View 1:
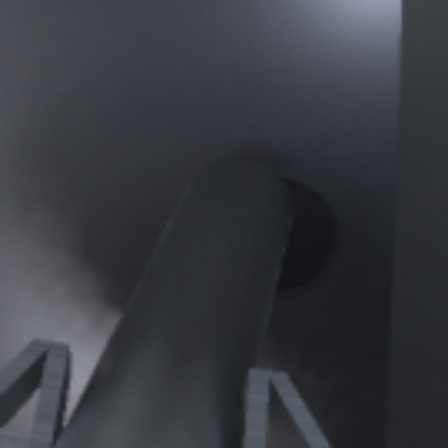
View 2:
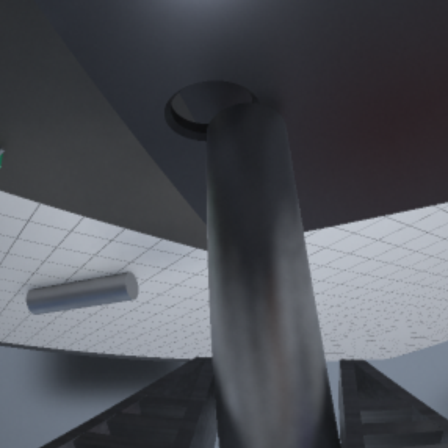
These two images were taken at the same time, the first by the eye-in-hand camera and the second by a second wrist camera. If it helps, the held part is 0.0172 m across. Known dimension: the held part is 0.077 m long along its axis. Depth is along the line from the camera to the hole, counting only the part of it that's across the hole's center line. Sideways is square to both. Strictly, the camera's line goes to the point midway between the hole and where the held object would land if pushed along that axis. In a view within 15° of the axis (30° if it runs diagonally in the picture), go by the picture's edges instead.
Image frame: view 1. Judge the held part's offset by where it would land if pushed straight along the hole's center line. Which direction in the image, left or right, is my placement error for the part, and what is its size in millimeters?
Left, 7.5 mm
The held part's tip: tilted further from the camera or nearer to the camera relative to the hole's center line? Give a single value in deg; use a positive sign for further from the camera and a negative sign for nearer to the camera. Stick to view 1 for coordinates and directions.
-10.7
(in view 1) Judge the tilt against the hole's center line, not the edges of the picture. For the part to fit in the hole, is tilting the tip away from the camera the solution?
Yes
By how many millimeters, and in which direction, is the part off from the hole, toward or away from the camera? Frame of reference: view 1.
3.1 mm toward the camera
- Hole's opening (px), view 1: [276, 240]
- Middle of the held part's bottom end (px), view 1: [238, 208]
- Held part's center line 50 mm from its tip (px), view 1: [168, 395]
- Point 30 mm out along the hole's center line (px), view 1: [252, 302]
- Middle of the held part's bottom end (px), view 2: [246, 133]
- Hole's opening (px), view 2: [212, 113]
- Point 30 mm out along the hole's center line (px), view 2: [221, 246]
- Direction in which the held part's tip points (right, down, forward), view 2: [-0.15, -0.77, 0.62]
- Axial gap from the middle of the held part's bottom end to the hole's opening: 3.0 mm
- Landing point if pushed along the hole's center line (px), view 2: [245, 122]
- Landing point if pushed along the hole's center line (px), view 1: [240, 203]
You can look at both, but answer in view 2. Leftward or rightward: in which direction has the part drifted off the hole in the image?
Rightward
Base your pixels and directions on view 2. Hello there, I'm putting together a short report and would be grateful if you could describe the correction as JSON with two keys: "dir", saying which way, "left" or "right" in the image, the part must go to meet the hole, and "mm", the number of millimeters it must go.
{"dir": "left", "mm": 6.9}
